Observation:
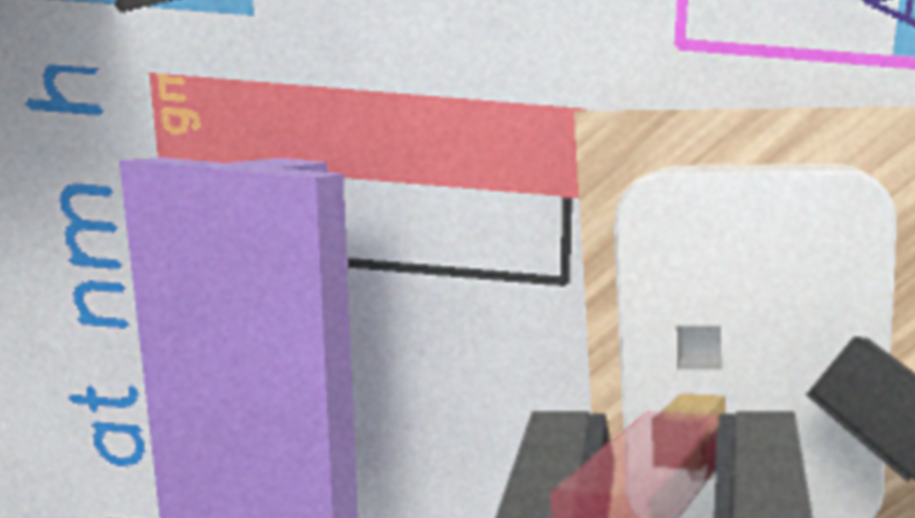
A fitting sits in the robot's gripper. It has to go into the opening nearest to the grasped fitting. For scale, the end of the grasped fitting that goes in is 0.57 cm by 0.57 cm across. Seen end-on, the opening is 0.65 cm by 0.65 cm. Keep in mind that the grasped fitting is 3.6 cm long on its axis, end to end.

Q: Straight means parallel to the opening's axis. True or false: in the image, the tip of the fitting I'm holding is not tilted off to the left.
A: True

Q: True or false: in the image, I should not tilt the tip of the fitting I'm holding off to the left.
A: False

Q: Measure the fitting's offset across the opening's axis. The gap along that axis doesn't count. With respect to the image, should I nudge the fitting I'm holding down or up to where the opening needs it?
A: up

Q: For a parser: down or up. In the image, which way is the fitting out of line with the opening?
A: down

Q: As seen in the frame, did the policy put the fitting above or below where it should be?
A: Below

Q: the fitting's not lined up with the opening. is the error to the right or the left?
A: to the right

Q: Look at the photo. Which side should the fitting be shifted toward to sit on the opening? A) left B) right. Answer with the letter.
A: A
